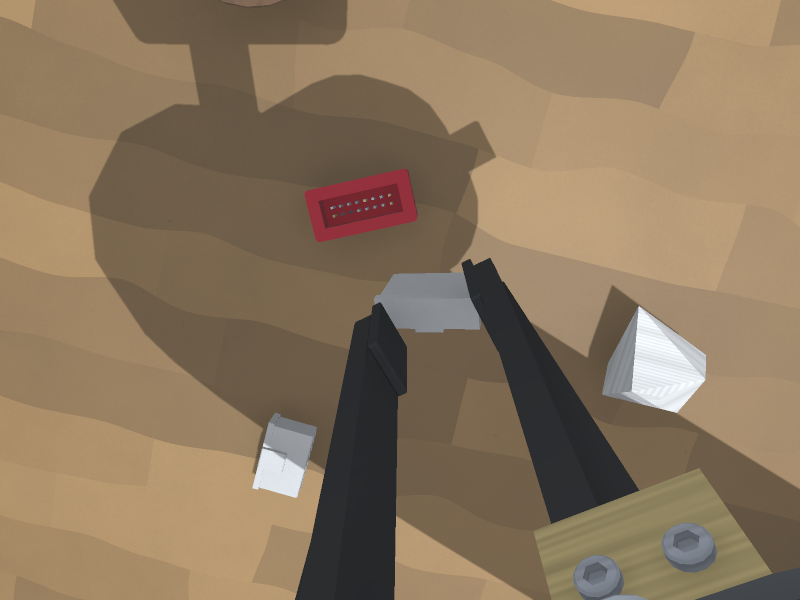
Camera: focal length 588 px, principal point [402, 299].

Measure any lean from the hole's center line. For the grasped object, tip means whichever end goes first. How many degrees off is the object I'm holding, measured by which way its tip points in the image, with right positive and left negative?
12°
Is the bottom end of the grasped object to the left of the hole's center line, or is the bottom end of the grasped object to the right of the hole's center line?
right
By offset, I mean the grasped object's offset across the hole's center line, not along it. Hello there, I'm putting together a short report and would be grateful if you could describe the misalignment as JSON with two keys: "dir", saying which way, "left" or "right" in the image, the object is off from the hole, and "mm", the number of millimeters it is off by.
{"dir": "right", "mm": 22.9}
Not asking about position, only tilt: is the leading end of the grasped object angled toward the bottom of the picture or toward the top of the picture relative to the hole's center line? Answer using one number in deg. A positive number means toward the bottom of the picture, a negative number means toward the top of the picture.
-15
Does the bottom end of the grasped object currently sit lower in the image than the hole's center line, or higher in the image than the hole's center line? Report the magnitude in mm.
lower, 18.5 mm
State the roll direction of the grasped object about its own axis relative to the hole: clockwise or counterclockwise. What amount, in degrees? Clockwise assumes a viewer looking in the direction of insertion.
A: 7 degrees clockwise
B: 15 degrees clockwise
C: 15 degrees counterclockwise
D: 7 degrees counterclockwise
A
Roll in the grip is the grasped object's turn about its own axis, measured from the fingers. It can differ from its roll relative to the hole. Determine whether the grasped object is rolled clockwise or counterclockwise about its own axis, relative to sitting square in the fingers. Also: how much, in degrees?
clockwise, 21 degrees
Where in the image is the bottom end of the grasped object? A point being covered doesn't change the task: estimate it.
[439, 285]
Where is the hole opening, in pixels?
[360, 206]
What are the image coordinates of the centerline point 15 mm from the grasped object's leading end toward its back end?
[426, 313]
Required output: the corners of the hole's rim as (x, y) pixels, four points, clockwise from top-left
[318, 200], [397, 183], [403, 211], [325, 228]
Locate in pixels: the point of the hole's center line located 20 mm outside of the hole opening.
[351, 210]
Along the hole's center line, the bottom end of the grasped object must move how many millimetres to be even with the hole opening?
Hard to tell when looking along the axis: probably 21 to 39 mm. A side view would help.
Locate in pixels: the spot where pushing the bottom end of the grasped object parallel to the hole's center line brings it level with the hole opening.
[438, 268]
